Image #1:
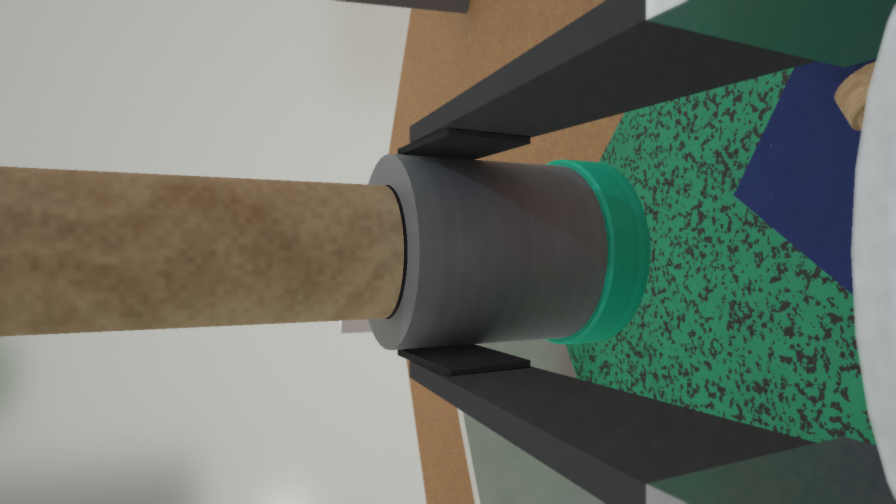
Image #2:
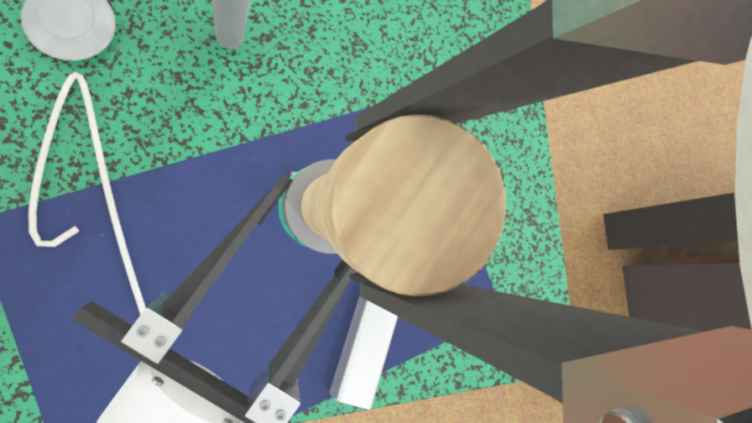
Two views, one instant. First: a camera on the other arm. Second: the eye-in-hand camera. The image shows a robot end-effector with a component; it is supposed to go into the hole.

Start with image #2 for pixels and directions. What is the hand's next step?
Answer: It's lined up and straight, so push it straight in.

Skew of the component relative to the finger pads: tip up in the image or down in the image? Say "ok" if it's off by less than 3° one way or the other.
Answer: ok

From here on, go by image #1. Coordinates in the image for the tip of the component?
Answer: (381, 252)

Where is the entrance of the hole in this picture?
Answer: (385, 251)

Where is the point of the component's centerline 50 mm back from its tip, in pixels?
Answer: (113, 251)

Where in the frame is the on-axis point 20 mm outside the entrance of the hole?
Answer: (289, 251)

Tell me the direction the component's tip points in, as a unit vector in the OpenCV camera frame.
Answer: [0.92, 0.00, 0.40]

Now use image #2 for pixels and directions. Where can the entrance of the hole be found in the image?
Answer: (333, 206)

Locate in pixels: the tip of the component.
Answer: (333, 206)

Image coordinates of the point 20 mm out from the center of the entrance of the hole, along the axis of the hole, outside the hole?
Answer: (340, 206)

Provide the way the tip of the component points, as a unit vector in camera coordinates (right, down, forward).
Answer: [-0.22, -0.01, 0.98]

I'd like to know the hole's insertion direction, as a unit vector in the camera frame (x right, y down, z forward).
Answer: [-0.22, 0.00, 0.98]

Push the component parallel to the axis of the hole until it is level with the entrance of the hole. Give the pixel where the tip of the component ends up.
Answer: (333, 206)

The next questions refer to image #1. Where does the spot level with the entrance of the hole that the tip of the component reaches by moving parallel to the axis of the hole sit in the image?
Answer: (385, 252)
